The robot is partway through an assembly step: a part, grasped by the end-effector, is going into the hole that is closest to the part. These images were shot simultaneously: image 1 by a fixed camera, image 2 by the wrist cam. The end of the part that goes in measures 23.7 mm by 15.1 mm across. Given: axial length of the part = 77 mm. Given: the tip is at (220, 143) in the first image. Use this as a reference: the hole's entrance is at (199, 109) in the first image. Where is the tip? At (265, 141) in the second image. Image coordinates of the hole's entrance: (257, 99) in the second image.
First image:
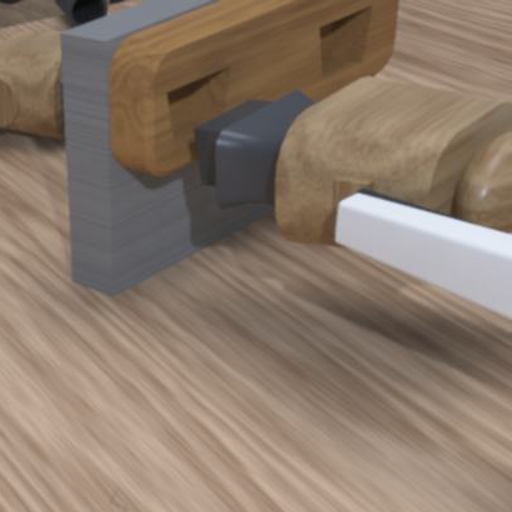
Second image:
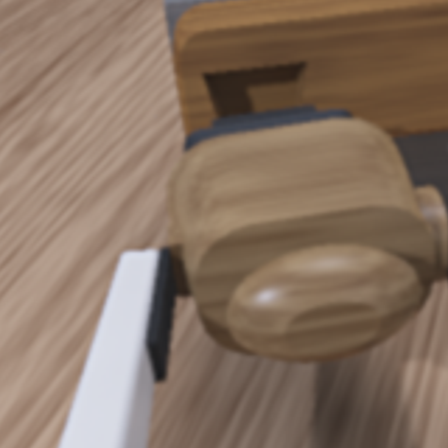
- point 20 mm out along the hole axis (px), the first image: (265, 124)
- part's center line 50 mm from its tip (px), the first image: (414, 171)
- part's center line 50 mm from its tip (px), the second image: (303, 246)
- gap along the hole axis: 6.3 mm
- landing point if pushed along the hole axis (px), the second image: (263, 129)
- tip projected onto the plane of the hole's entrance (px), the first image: (200, 138)
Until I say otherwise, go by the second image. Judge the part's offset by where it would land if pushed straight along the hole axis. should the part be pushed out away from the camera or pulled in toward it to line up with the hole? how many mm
pulled in toward the camera, 7.6 mm
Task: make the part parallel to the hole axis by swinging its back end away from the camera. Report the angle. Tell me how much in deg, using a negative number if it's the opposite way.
3
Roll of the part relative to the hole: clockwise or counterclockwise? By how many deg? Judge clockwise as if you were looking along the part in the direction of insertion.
0°
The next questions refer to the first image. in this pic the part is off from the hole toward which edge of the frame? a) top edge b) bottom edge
b
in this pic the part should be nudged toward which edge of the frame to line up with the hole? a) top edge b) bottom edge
a
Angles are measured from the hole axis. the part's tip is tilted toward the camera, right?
yes
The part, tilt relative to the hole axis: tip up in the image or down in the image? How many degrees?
down, 5°
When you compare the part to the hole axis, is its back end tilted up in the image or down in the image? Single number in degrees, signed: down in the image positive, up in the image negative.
-5
